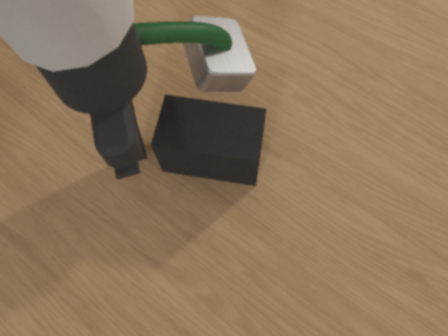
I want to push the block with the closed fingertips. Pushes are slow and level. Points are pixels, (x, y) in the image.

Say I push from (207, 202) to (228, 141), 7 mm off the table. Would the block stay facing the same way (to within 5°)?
No
